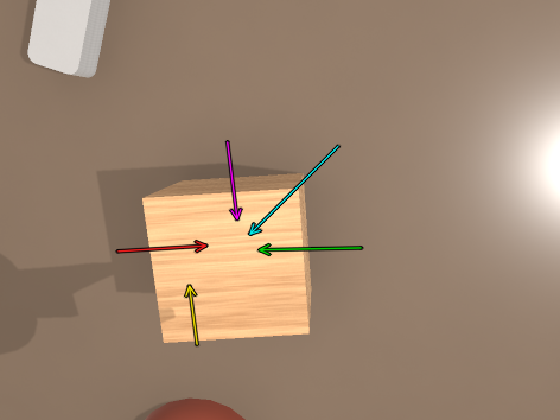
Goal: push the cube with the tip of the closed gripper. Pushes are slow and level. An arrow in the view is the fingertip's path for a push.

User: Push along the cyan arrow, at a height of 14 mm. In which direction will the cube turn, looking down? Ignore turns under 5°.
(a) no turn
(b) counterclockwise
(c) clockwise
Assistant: b
